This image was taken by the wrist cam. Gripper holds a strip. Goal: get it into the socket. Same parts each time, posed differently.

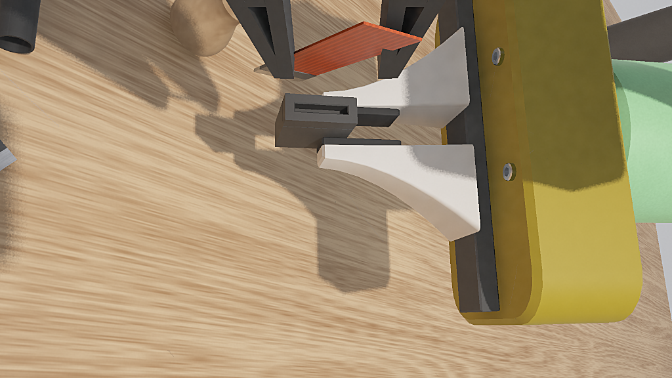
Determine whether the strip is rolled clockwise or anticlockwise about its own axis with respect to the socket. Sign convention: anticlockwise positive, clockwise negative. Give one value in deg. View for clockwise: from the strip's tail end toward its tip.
-2

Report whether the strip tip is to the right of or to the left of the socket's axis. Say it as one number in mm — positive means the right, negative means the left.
-14.0

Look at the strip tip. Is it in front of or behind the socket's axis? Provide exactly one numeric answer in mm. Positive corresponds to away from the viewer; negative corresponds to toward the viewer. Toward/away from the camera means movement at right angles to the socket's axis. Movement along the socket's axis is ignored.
2.5

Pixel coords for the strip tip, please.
(277,75)

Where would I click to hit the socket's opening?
(321,108)

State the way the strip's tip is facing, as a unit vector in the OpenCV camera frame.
[-0.49, -0.02, 0.87]

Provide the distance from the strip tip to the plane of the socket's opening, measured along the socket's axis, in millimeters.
2.7

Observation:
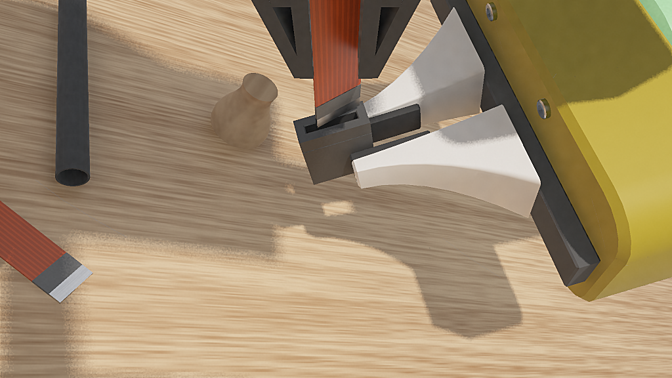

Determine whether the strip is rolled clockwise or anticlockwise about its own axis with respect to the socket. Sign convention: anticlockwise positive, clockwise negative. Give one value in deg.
17

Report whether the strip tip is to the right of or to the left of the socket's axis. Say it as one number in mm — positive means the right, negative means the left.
2.1

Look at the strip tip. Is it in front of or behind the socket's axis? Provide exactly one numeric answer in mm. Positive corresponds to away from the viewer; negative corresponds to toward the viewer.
0.2

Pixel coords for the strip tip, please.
(337,115)

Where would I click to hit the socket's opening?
(331,121)

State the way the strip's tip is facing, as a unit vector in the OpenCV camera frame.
[0.00, 0.38, 0.92]

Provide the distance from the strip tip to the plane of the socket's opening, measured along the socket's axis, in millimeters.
2.0

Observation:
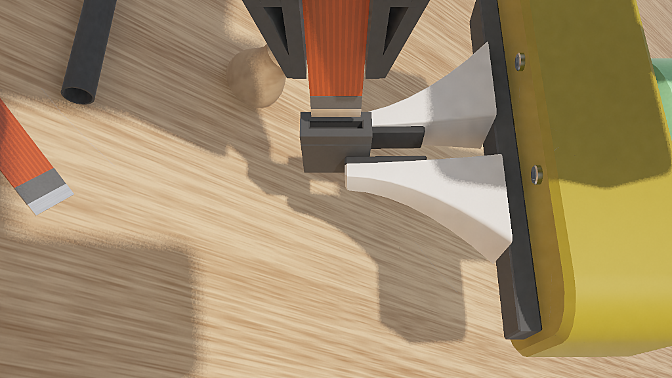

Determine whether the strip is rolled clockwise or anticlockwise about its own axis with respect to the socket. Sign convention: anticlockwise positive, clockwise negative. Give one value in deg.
0

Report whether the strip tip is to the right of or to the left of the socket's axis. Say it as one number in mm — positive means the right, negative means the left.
0.0

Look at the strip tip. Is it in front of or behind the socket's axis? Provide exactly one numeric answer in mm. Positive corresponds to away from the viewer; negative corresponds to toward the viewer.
0.0

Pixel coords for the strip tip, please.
(335,115)

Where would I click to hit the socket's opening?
(335,124)

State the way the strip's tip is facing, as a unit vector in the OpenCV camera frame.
[0.00, 0.38, 0.92]

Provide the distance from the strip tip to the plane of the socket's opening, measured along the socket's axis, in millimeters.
4.8

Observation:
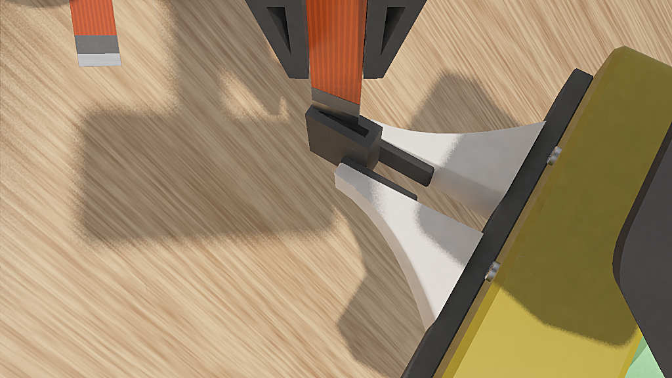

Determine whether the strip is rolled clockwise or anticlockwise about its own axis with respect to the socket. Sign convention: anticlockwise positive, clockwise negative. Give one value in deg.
8

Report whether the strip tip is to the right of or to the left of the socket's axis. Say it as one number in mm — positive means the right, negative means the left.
-2.1

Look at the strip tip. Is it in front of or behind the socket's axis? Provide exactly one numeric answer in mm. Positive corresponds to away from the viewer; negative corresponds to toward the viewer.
1.3

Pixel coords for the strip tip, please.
(335,115)

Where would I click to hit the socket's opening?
(343,120)

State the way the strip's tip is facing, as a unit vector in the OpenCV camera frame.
[0.00, 0.38, 0.92]

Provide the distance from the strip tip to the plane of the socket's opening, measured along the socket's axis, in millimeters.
0.6

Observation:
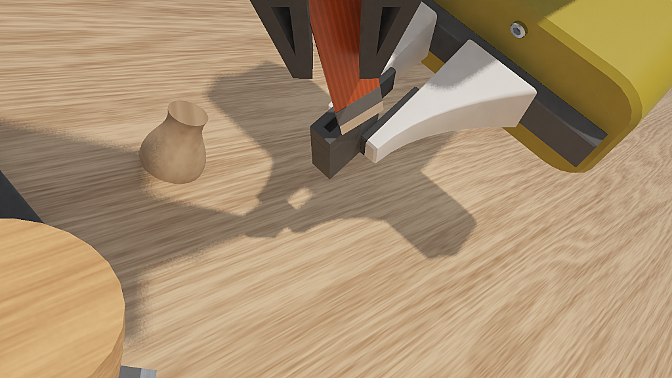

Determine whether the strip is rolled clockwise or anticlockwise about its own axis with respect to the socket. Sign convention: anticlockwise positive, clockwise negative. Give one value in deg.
-13

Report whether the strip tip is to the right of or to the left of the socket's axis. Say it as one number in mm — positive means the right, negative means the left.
4.4

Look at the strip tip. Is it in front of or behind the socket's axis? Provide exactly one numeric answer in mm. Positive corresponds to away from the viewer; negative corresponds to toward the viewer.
-3.5

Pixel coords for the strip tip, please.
(362,121)

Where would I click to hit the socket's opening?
(346,112)

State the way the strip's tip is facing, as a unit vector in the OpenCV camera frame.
[0.16, 0.45, 0.88]

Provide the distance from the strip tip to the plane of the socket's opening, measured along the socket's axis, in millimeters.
2.1

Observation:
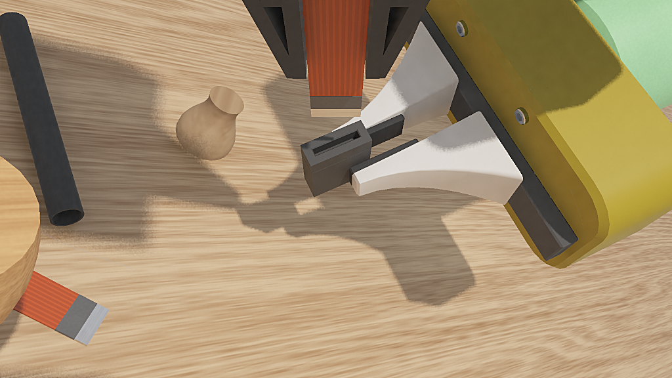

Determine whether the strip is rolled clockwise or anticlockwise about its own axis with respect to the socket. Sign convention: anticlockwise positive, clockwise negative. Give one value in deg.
-25

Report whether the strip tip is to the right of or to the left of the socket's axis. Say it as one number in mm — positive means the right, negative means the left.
-0.1

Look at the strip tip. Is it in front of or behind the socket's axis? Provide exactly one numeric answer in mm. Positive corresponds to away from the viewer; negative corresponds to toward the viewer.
-0.2

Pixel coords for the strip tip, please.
(335,115)

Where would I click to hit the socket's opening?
(336,142)

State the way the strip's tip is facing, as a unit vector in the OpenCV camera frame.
[0.00, 0.38, 0.92]

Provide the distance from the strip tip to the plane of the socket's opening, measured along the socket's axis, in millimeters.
16.2

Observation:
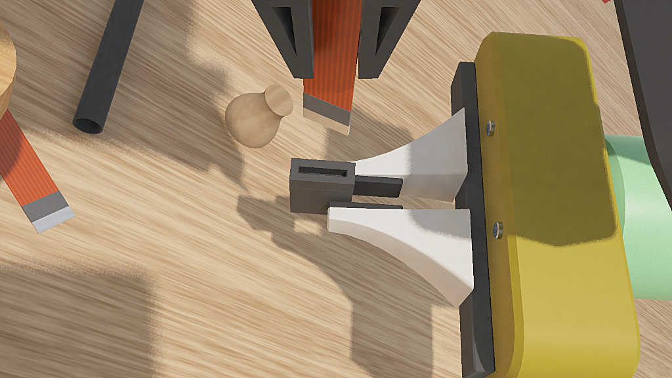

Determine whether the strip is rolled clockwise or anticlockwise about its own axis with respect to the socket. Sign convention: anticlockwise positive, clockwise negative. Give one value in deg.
-23

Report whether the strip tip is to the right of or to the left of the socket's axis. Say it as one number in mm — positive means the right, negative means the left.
0.0

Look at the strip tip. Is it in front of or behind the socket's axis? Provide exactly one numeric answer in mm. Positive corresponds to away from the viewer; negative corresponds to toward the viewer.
0.1

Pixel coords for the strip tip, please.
(326,125)

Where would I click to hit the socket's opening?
(322,170)

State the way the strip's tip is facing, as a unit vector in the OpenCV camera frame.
[-0.05, 0.49, 0.87]

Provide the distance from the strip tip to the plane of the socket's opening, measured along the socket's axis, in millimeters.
25.2

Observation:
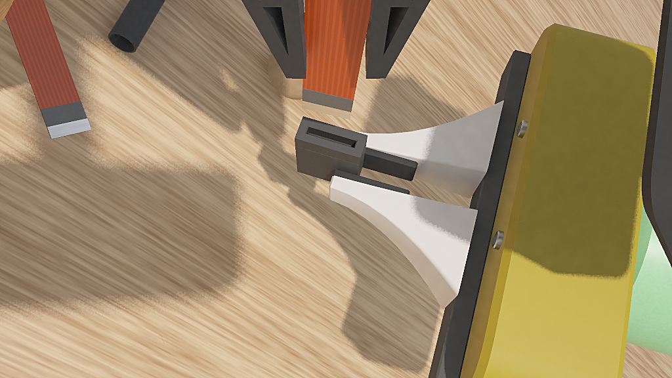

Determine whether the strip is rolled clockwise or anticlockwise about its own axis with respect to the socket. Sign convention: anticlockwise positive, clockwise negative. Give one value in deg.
5

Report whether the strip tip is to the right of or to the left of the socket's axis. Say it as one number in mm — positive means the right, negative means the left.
-1.7

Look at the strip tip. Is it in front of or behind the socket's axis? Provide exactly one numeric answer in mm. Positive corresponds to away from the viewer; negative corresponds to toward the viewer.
0.4

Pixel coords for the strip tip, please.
(326,112)

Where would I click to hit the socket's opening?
(331,136)

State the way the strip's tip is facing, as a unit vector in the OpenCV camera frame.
[-0.07, 0.36, 0.93]

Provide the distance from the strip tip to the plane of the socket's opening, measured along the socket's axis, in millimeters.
13.1
